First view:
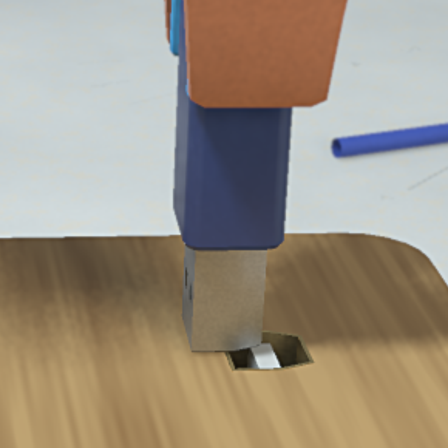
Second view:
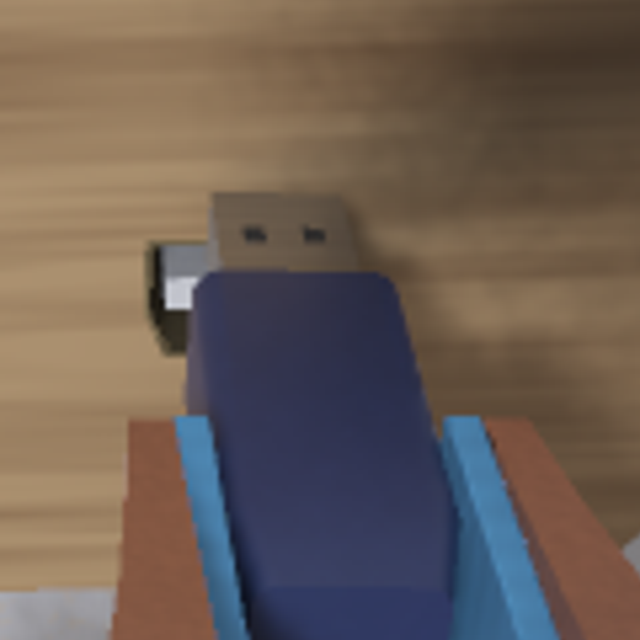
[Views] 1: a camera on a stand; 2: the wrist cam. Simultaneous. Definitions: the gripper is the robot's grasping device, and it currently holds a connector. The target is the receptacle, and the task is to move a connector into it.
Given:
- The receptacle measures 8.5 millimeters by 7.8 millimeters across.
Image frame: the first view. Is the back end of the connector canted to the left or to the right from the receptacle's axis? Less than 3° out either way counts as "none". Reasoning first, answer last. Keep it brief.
Leading end at (221,335)
20 mm back along its center line: (230,153)
If it were straight, that would be at (233,150)
The difference has a component of 1.9 px to the left
At about 10.21 px/mm, that's 1.9 / 10.21 = 0.2 mm
Its back end leans asin(0.2 / 20) = 1° that way, so its leading end points to the right
Answer: none
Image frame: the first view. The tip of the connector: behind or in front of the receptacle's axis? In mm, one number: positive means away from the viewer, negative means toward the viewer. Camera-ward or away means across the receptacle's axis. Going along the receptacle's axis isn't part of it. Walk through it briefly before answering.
The first view: leading end at (221,335), receptacle at (265,350)
The second view: leading end at (270,244), receptacle at (217,299)
Let g be the gap along the axis, d the offset away from the first view's camera, and s the offset to the right in the first view
s ≈ -4.6 mm
In the first view it looks 1.2 mm out along the axis: 0.91 g + 0.42 d + 0.01 s = 1.2
In the second view it looks 3.9 mm across the axis (right is positive): 0.91 d - 0.4 s = 3.9
Solving: g = 0.3 mm, d = 2.3 mm
Answer: 2.3
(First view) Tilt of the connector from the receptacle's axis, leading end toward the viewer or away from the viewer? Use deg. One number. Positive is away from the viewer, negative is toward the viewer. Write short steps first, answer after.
If it were straight, the connector would be seen about 65° from end-on
It's seen about 63° from end-on
Its back end leans 65 - 63 = 2° toward the viewer, so its leading end points away from the viewer
Answer: 2
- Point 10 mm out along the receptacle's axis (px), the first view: (272,259)
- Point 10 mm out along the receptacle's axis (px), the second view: (234,383)
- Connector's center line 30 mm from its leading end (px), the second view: (321,521)
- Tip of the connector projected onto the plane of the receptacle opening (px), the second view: (269,241)
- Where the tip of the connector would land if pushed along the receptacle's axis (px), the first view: (221,337)
